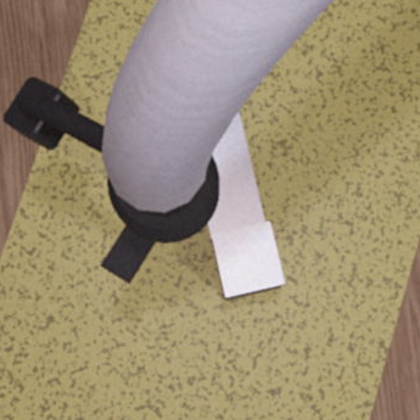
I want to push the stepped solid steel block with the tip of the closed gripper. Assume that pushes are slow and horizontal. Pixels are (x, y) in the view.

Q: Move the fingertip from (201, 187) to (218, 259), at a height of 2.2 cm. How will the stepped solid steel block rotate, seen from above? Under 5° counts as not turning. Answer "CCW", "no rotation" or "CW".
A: CCW
